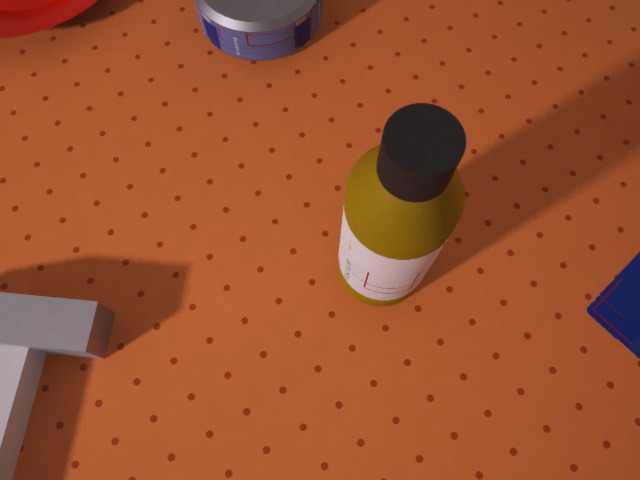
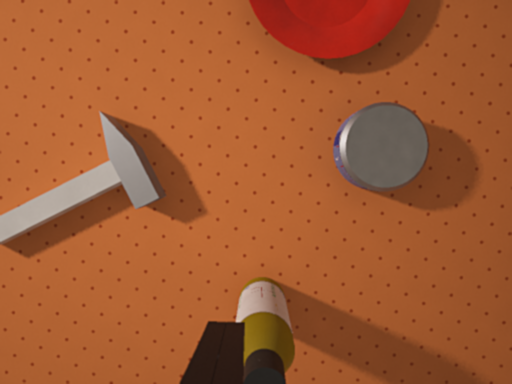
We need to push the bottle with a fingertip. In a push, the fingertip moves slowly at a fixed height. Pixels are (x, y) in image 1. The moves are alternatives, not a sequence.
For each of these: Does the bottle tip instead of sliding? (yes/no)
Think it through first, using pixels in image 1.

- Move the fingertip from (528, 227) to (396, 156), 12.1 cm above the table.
Center of mass: (393, 227)
The push is 12.1 cm up, and the edge of the base is 2.4 cm past the center of mass.
Tipping takes table friction over about 0.2, and most tables have more.
Answer: yes

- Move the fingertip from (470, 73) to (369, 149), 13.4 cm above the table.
Center of mass: (393, 227)
The push is 13.4 cm up, and the edge of the base is 2.4 cm past the center of mass.
Tipping takes table friction over about 0.2, and most tables have more.
Answer: yes
